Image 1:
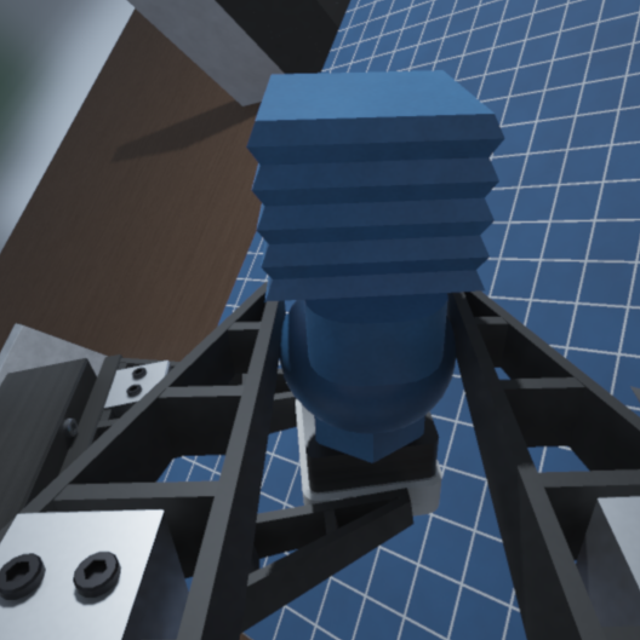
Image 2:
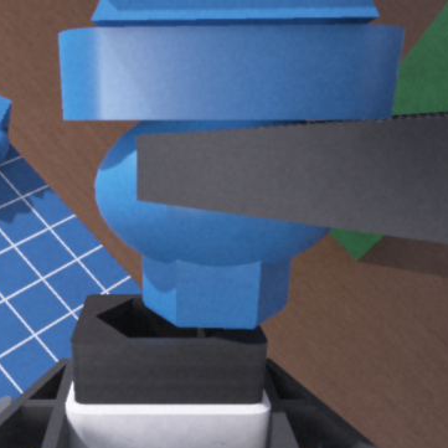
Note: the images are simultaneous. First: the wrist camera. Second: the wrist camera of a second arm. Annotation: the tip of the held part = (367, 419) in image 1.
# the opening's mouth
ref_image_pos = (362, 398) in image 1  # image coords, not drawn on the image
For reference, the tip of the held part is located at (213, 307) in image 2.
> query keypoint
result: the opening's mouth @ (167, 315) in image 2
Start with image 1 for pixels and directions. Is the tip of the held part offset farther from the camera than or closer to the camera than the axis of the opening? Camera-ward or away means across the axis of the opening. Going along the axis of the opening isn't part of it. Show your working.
Image 1: leading end at (367, 419), opening at (362, 398)
Image 2: leading end at (213, 307), opening at (167, 315)
Let g be the gap along the axis, d the offset away from image 1's camera, and s the offset to the right in image 1
s ≈ 1.0 mm
In image 1 it looks -4.8 mm out along the axis: 0.74 g + 0.67 d = -4.8
In image 2 it looks 9.1 mm across the axis (right is positive): -0.99 d + 0.13 s = 9.1
Solving: g = 1.7 mm, d = -9.1 mm
So: Closer
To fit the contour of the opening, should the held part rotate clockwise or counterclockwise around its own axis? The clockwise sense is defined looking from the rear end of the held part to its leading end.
Counterclockwise
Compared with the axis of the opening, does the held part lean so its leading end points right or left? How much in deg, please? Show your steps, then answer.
Leading end at (367, 419)
50 mm back along its center line: (366, 223)
If it were straight, that would be at (366, 223)
The difference has a component of 0.0 px left
At about 5.36 px/mm, that's 0.0 / 5.36 = 0.0 mm
Its rear end leans asin(0.0 / 50) = 0° that way
So: 0 degrees
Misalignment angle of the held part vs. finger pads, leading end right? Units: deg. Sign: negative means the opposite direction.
0
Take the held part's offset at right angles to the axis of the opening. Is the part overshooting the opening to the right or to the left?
right
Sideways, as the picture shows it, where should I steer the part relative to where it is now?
Further left
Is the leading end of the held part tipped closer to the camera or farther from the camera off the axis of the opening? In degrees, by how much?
0 degrees
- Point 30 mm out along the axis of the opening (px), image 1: (361, 297)
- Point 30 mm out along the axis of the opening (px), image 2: (169, 152)
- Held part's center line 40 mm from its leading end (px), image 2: (224, 76)
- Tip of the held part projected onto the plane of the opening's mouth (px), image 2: (213, 316)
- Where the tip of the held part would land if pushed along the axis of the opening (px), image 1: (367, 424)
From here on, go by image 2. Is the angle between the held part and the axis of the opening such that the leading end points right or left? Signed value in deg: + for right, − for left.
0
